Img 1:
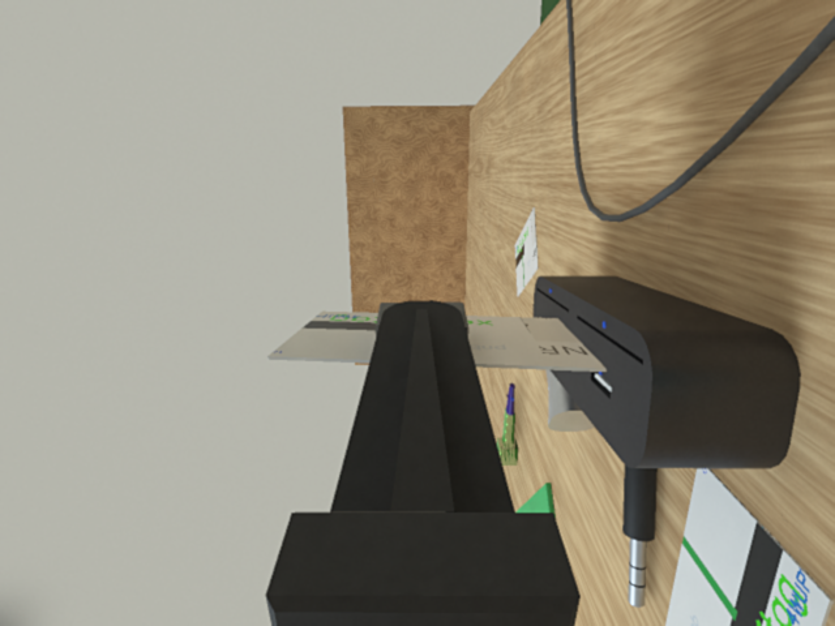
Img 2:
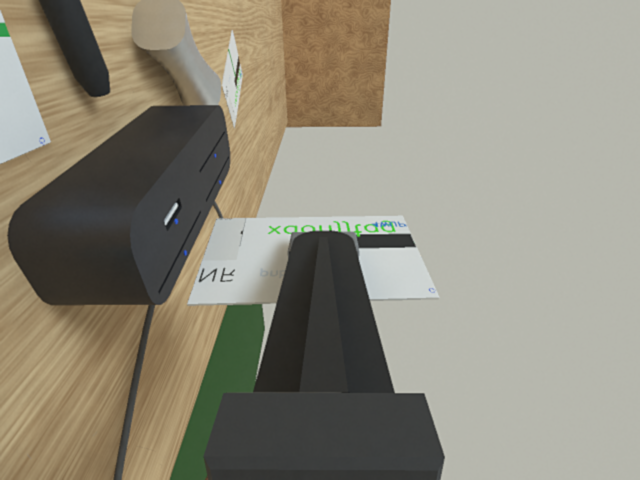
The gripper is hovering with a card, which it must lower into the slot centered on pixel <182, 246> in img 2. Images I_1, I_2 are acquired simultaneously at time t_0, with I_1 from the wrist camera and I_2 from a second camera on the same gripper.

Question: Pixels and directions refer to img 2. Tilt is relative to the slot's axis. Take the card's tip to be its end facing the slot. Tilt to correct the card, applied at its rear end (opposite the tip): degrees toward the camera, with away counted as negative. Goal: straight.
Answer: 3°

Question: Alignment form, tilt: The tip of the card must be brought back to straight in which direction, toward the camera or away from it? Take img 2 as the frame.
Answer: The tip must be brought back 3° away from the camera.

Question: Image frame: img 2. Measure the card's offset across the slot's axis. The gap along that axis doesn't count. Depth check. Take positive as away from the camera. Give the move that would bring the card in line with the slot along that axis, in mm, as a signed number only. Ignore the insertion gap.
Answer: +4.8

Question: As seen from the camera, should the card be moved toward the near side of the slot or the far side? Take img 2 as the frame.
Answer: far

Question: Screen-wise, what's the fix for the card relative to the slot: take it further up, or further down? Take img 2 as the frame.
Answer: Take it further up on the screen.

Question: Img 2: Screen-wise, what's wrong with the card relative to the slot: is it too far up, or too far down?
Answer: It's too far down on the screen.
